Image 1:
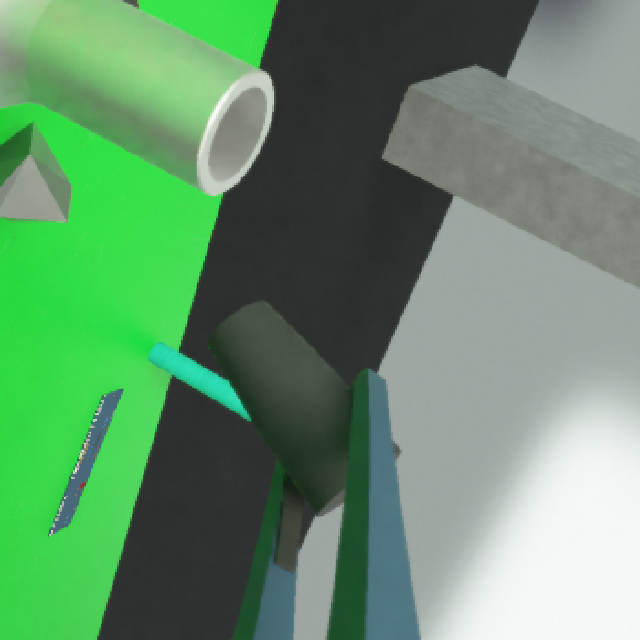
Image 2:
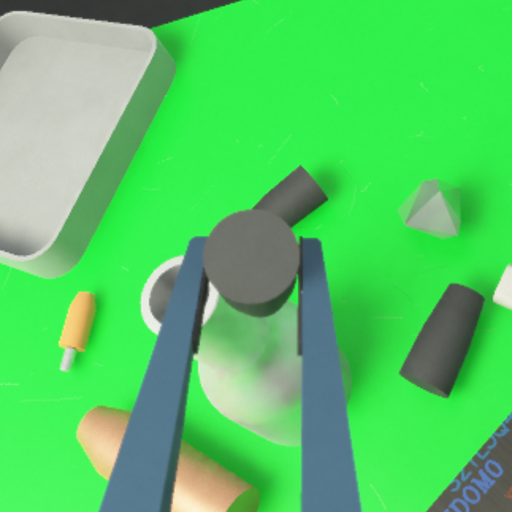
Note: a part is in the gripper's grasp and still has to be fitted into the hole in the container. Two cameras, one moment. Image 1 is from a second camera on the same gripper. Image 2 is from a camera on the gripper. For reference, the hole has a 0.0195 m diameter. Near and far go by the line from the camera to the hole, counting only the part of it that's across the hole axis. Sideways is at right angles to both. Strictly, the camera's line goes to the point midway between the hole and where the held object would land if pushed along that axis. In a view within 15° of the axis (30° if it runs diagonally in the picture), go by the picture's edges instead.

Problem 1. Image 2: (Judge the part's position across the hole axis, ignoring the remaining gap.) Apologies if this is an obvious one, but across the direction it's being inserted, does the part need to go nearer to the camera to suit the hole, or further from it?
further
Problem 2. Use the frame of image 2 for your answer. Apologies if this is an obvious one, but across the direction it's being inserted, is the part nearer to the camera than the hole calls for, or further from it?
nearer
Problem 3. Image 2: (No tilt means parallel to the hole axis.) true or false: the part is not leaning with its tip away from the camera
false
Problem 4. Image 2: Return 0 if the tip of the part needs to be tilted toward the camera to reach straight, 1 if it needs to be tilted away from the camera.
0
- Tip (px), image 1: (238, 325)
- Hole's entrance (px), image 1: (238, 135)
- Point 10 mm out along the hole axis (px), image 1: (282, 158)
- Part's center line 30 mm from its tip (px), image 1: (330, 445)
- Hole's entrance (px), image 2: (179, 294)
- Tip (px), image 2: (260, 289)
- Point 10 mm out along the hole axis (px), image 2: (163, 282)
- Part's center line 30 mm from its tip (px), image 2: (253, 264)
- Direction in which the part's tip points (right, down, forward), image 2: [0.02, 0.28, 0.96]
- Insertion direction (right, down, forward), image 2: [0.34, 0.45, 0.83]
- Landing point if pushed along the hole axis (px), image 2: (281, 310)
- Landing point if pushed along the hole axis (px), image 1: (171, 287)
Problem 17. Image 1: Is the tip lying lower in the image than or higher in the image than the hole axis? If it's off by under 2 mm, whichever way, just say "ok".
Lower
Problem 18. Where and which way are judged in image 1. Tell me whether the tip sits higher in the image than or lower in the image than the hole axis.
Lower
